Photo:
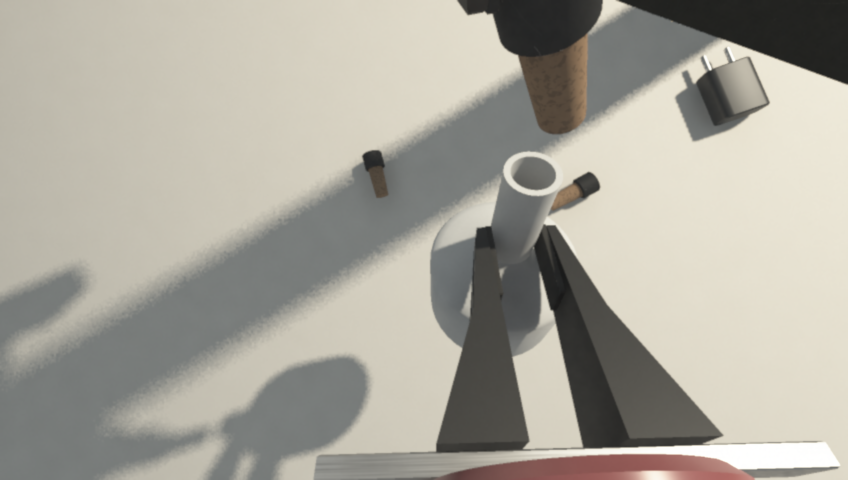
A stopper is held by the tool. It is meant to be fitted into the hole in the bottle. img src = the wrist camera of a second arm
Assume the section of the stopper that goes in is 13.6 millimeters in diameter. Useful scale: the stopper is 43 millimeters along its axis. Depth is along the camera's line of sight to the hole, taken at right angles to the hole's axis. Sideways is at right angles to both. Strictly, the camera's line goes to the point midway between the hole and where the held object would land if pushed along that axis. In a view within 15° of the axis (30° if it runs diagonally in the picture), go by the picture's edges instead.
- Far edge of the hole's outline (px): (538, 157)
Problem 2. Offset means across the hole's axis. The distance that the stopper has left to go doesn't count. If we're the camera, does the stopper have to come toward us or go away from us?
away from us
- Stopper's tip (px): (560, 115)
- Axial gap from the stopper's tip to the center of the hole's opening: 23.3 mm
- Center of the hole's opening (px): (533, 172)
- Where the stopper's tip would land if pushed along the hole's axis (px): (538, 177)
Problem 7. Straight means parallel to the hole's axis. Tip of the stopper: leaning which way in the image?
Right
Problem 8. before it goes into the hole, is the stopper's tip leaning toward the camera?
no
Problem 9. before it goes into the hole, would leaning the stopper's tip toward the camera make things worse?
no
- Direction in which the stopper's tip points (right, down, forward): [0.40, 0.37, 0.84]
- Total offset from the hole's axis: 2.4 mm
